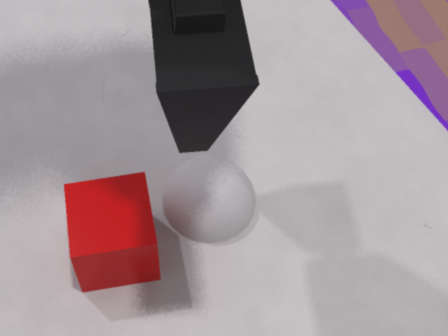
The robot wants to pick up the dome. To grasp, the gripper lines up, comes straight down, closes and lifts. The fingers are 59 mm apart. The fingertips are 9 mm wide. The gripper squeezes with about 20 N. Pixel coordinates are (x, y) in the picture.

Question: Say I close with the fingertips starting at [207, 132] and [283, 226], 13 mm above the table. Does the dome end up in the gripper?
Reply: No
